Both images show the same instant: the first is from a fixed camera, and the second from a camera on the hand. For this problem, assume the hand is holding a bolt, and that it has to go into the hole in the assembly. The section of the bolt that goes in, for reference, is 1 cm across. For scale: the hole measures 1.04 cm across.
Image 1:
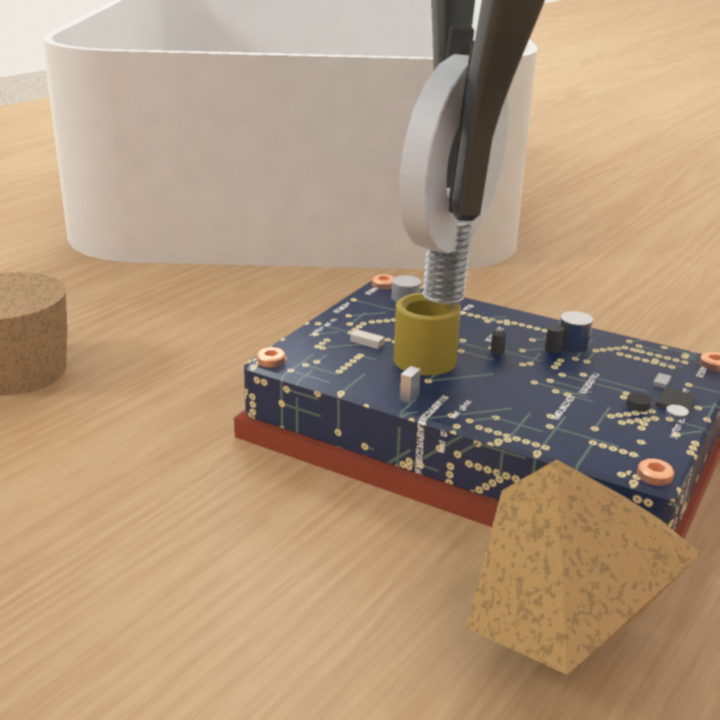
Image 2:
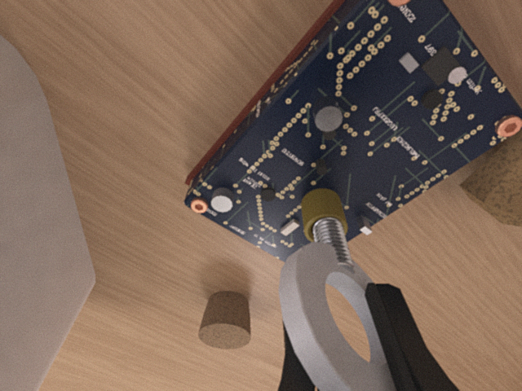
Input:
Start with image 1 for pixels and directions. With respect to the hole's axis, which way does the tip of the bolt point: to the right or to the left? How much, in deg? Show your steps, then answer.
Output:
Tip at [443, 296]
50 mm back along its center line: [465, 76]
If it were straight, that would be at [458, 76]
The difference has a component of 6.4 px to the right
At about 4.81 px/mm, that's 6.4 / 4.81 = 1.3 mm
Its rear end leans asin(1.3 / 50) = 1° that way, so its tip points to the left
Answer: 1° left
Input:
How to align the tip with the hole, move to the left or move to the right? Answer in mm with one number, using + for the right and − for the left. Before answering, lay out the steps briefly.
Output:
Tip at [443, 296], hole at [428, 304]
Gap along the axis ≈ 1.8 mm
Pushed straight in, it lands at [443, 303]
Its miss has a component of 14.5 px to the right
Scale that way ≈ 4.29 px/mm
Offset = 14.5 / 4.29 = 3.4 mm
Answer: -3.4
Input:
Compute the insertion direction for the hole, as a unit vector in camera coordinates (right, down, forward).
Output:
[-0.02, 0.89, 0.46]
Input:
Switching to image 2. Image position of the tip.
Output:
[327, 227]
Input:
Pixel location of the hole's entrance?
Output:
[326, 231]
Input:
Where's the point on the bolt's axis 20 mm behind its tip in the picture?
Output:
[338, 276]
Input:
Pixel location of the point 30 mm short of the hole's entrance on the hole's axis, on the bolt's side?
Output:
[341, 310]
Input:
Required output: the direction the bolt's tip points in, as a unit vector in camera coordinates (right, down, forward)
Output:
[0.02, -0.61, 0.80]
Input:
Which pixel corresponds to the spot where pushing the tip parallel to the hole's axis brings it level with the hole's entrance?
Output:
[326, 223]
